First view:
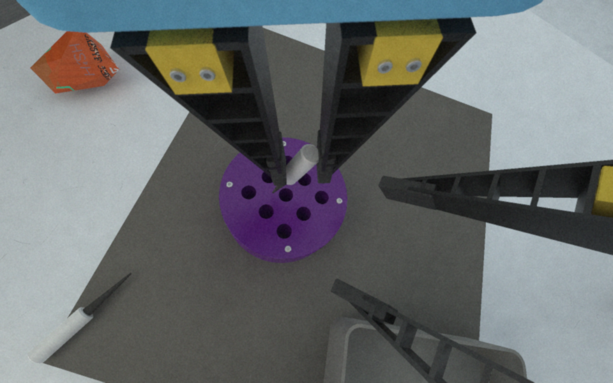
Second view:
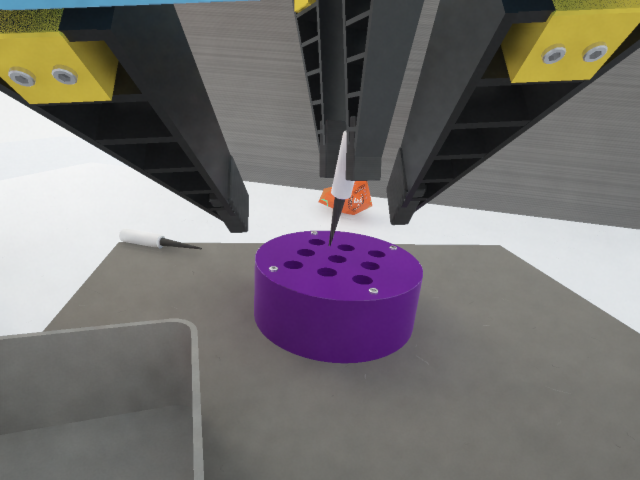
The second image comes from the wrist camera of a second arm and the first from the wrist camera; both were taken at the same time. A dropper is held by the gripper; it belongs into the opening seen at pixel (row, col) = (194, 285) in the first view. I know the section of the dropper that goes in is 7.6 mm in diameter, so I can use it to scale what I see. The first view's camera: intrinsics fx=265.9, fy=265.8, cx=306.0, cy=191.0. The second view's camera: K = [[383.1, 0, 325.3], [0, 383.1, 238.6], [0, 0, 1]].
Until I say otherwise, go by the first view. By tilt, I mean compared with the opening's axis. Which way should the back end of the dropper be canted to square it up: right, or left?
It should be canted left.

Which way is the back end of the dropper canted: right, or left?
It's canted right.

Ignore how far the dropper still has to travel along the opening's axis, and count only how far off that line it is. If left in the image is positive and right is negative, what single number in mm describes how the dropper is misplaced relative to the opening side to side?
+11.3 mm

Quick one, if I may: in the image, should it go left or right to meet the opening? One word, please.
right

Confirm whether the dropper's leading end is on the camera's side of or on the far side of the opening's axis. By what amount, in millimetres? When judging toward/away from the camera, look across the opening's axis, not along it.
Camera's side, 1.9 mm

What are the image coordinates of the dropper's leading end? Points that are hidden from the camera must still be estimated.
x=272, y=192

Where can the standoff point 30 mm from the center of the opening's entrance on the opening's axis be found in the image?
x=289, y=182

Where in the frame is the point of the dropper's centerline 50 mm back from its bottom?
x=293, y=171

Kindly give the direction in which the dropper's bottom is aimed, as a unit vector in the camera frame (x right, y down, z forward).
[-0.39, 0.29, 0.87]

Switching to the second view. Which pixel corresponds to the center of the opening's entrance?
x=337, y=258

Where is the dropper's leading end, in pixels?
x=329, y=245

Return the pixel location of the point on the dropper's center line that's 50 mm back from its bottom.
x=344, y=180

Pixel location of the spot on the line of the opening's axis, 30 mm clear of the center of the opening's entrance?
x=341, y=216

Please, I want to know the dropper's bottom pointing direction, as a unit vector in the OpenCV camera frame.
[-0.17, 0.82, 0.55]

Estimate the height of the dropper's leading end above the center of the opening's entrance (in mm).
5.2 mm

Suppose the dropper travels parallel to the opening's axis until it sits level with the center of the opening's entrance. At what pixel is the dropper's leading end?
x=328, y=252

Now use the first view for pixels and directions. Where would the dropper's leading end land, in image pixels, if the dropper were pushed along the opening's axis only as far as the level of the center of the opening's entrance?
x=272, y=194

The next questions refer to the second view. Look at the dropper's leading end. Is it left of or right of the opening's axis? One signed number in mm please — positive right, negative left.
-6.1
